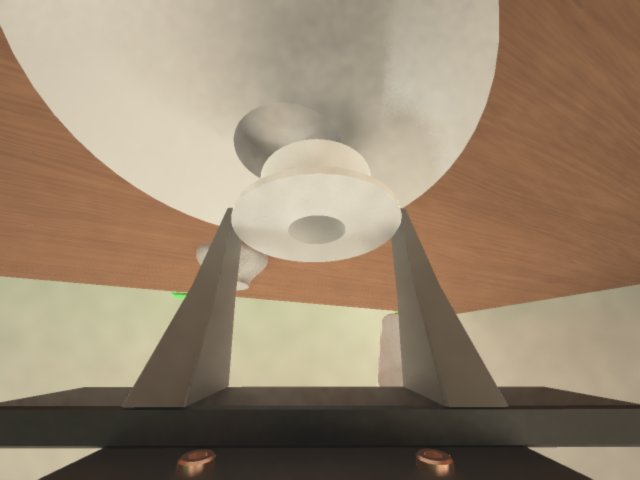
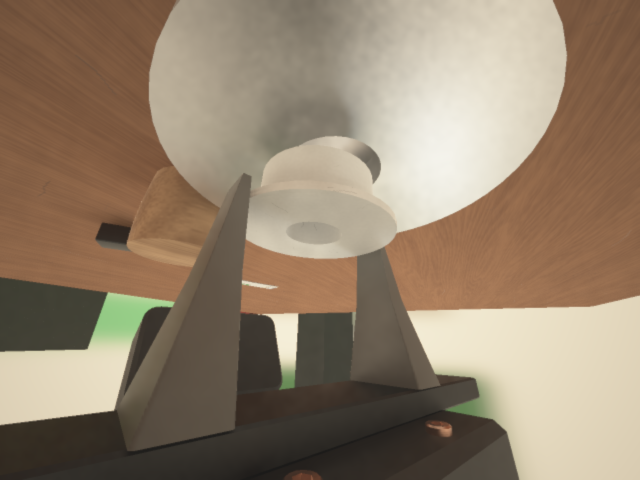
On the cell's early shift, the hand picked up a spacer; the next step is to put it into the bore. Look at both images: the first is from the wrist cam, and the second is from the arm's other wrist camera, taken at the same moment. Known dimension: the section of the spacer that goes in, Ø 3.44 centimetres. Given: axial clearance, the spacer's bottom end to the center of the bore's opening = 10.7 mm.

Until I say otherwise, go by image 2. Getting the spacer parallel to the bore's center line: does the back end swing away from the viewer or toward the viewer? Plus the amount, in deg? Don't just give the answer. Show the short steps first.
Leading end at (317, 184)
10 mm back along its center line: (315, 212)
If it were straight, that would be at (316, 212)
The difference has a component of 0.1 px away from the viewer
At about 1.6 px/mm, that's 0.1 / 1.6 = 0.1 mm
Its back end leans asin(0.1 / 10) = 1° that way, so its leading end points toward the viewer
Answer: 1° toward

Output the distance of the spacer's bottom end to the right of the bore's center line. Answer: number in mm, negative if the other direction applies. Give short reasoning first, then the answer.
Leading end at (317, 184), bore at (332, 173)
Gap along the axis ≈ 10.7 mm
Pushed straight in, it lands at (318, 158)
Its miss has a component of 14.1 px to the left
Scale that way ≈ 2.83 px/mm
Offset = 14.1 / 2.83 = 5.0 mm
Answer: -5.0

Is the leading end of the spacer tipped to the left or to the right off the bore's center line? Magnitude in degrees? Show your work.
Leading end at (317, 184)
10 mm back along its center line: (315, 212)
If it were straight, that would be at (316, 212)
The difference has a component of 1.2 px to the left
At about 3.27 px/mm, that's 1.2 / 3.27 = 0.4 mm
Its back end leans asin(0.4 / 10) = 2° that way, so its leading end points to the right
Answer: 2° right

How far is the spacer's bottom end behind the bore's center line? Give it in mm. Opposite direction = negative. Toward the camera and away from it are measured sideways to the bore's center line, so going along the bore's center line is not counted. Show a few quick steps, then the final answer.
Image 2: leading end at (317, 184), bore at (332, 173)
Image 1: leading end at (315, 184), bore at (289, 153)
Let g be the gap along the axis, d the offset away from image 2's camera, and s the offset to the right in image 2
s ≈ -5.0 mm
In image 2 it looks 3.5 mm out along the axis: 0.79 g + 0.62 d + 0.02 s = 3.5
In image 1 it looks 8.3 mm out along the axis: 0.7 g - 0.46 d + 0.55 s = 8.3
Solving: g = 10.7 mm, d = -7.8 mm
Answer: -7.8

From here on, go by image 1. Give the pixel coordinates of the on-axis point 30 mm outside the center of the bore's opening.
(283, 233)

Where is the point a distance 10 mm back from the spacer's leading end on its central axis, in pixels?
(316, 210)

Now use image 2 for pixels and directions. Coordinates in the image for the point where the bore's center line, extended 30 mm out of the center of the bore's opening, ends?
(332, 249)

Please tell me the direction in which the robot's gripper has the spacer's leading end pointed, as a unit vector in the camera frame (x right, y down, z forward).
[0.06, -0.92, 0.38]

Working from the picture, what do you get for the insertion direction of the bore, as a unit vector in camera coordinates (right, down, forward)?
[0.02, -0.92, 0.38]

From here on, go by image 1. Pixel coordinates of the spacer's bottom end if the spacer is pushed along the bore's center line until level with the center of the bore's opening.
(315, 159)

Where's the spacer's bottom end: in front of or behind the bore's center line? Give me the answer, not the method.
Behind

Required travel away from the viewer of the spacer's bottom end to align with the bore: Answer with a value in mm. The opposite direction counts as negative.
-1.9

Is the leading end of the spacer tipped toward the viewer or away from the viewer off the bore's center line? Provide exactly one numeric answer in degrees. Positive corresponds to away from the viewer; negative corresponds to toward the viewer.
+2

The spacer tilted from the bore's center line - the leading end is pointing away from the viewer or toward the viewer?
Away
